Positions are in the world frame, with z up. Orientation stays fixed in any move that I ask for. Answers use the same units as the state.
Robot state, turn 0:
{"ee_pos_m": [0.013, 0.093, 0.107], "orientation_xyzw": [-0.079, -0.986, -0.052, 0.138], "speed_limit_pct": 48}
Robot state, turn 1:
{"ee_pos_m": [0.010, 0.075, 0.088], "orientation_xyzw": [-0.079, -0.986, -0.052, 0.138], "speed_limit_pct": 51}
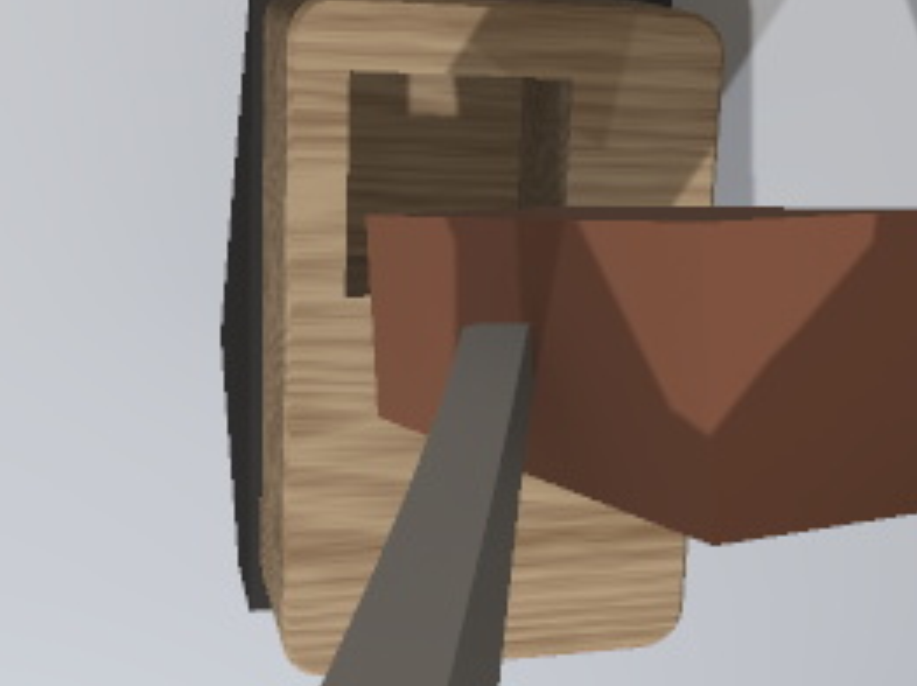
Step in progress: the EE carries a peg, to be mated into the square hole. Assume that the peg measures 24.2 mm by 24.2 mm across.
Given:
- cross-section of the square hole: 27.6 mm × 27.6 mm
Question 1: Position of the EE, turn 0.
[0.013, 0.093, 0.107]
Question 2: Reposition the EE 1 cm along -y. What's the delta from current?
[0.000, -0.010, 0.000]
